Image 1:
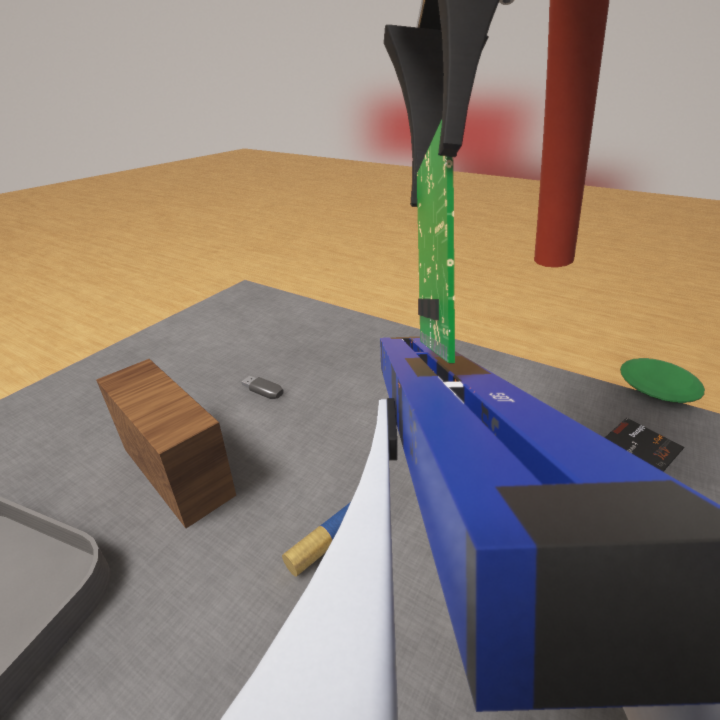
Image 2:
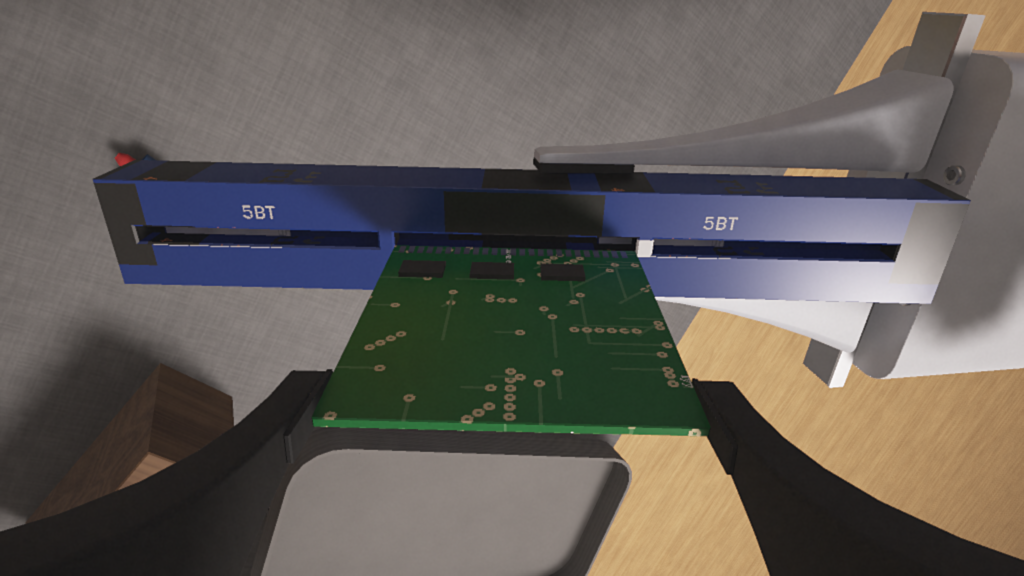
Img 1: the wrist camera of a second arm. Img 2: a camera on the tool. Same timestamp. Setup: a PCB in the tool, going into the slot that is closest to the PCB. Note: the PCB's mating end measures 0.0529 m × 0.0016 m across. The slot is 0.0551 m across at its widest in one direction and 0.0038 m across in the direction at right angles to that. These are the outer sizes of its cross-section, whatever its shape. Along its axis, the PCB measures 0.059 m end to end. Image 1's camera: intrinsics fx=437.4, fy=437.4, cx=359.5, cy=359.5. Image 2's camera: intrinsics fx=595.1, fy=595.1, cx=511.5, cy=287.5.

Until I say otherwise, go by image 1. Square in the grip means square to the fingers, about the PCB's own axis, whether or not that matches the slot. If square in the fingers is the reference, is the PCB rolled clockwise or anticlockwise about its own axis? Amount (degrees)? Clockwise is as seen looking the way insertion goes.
0 degrees

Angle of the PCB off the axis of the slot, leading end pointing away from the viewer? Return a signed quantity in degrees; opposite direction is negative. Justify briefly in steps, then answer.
Leading end at (434, 350)
50 mm back along its center line: (431, 179)
If it were straight, that would be at (431, 179)
The difference has a component of 0.0 px away from the viewer
At about 0.87 px/mm, that's 0.0 / 0.87 = 0.0 mm
Its tail end leans asin(0.0 / 50) = 0° that way
=> 0
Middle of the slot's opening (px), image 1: (434, 364)
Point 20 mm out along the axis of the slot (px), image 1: (433, 298)
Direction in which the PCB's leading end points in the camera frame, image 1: [0.04, 0.99, 0.14]
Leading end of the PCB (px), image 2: (515, 251)
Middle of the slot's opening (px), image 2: (515, 243)
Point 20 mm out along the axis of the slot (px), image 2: (514, 283)
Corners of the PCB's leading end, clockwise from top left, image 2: (398, 245), (632, 250), (631, 257), (398, 251)
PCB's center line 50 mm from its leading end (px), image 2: (511, 388)
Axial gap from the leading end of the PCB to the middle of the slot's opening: 4.3 mm
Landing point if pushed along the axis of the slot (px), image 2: (515, 243)
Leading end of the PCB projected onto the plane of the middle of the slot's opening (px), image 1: (434, 364)

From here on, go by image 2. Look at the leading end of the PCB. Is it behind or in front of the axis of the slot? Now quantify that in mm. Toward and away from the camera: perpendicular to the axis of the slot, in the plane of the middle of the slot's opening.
0.0 mm
